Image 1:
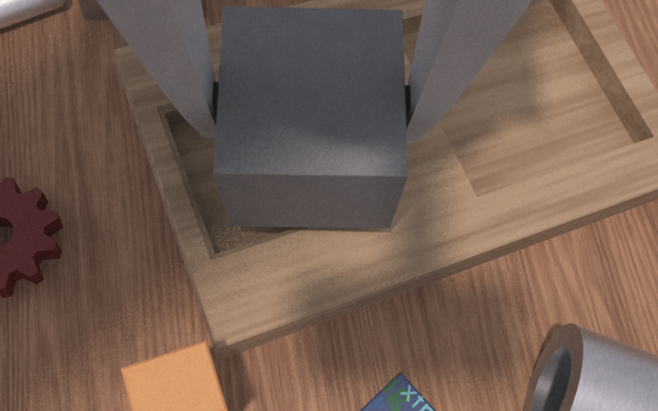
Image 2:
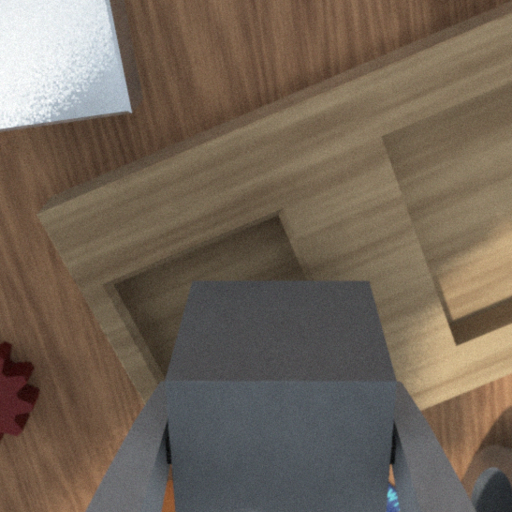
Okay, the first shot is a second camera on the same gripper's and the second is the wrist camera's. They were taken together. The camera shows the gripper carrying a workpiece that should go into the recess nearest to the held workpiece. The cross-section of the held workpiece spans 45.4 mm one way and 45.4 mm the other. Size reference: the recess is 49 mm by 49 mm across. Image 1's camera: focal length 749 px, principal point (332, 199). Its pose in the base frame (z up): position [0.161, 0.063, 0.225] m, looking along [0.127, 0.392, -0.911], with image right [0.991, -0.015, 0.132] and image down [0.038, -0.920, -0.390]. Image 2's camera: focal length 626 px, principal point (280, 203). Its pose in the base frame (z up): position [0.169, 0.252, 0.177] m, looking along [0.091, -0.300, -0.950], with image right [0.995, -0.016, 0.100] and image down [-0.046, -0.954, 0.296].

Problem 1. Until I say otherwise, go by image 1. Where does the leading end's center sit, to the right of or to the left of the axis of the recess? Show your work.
Leading end at (311, 153), recess at (266, 155)
Gap along the axis ≈ 10.4 mm
Pushed straight in, it lands at (307, 169)
Its miss has a component of 43.2 px to the right
Scale that way ≈ 3.26 px/mm
Offset = 43.2 / 3.26 = 13.3 mm
So: Right
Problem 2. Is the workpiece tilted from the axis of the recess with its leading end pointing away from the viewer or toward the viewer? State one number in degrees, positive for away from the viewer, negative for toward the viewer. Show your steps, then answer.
If it were straight, the workpiece would be seen about 27° from end-on
It's seen about 23° from end-on
Its tail end leans 27 - 23 = 4° toward the viewer, so its leading end points away from the viewer
So: 4
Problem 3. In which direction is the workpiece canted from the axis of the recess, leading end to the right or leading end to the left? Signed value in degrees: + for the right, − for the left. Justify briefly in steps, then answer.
Leading end at (311, 153)
30 mm back along its center line: (311, 108)
If it were straight, that would be at (323, 102)
The difference has a component of 10.5 px to the left
At about 3.88 px/mm, that's 10.5 / 3.88 = 2.7 mm
Its tail end leans asin(2.7 / 30) = 5° that way, so its leading end points to the right
So: 5
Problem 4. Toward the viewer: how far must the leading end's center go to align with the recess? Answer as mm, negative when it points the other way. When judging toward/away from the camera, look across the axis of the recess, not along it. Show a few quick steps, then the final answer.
Image 1: leading end at (311, 153), recess at (266, 155)
Image 2: leading end at (280, 355), recess at (231, 326)
Let g be the gap along the axis, d the offset away from image 1's camera, and s the offset to the right in image 1
s ≈ 13.3 mm
In image 1 it looks 2.0 mm out along the axis: 0.45 g + 0.89 d - 0.06 s = 2.0
In image 2 it looks 8.5 mm out along the axis: 0.47 g - 0.87 d + 0.14 s = 8.5
Solving: g = 10.3 mm, d = -2.1 mm
So: -2.1
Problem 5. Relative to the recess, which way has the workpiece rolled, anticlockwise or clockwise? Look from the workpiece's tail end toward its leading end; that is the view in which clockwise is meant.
Clockwise
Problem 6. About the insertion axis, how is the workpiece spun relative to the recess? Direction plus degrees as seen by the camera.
CW 22°
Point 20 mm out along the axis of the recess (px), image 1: (269, 124)
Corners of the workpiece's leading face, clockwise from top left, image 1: (237, 83), (386, 86), (389, 228), (230, 226)
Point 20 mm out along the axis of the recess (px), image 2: (233, 364)
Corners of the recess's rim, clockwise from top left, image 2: (112, 287), (279, 217), (341, 362), (188, 425)
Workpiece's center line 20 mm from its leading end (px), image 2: (280, 404)
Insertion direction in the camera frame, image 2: [-0.10, -0.30, 0.95]
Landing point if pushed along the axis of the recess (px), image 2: (277, 336)
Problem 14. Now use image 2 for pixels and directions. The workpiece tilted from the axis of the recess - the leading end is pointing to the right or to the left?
Right
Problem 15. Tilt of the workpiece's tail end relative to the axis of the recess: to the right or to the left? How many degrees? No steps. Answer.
6° left
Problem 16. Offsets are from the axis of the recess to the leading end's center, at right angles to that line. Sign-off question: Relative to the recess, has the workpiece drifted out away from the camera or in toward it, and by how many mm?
Out away from the camera, 5.0 mm
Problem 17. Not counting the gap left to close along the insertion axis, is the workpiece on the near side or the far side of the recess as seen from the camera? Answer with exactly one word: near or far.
far
